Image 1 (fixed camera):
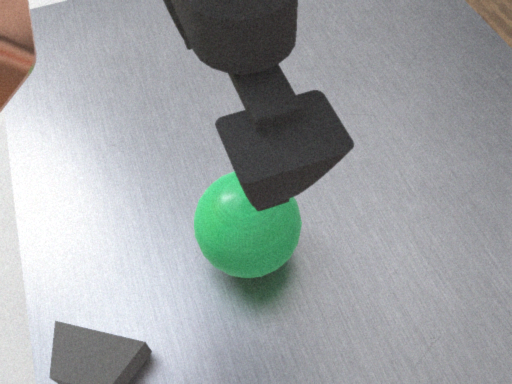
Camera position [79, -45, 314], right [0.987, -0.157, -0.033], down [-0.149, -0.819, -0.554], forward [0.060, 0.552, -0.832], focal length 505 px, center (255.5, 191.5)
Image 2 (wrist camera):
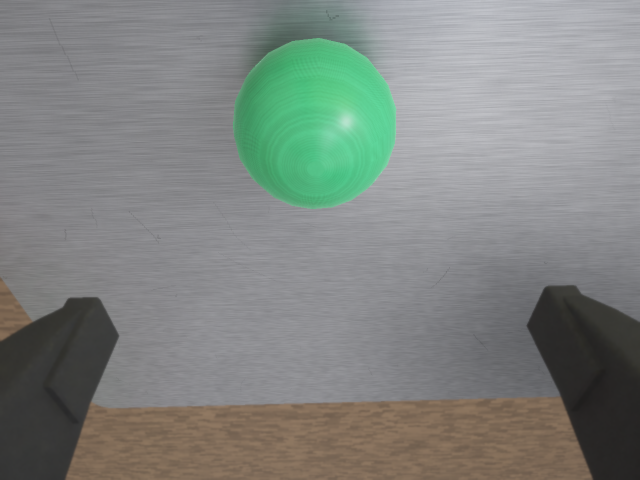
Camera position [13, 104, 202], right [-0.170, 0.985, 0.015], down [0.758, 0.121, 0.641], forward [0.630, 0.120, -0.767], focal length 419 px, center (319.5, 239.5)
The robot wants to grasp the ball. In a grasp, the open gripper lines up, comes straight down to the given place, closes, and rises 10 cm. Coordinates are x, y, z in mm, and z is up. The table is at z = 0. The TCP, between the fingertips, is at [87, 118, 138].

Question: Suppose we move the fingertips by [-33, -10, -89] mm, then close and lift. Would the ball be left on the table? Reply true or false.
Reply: true
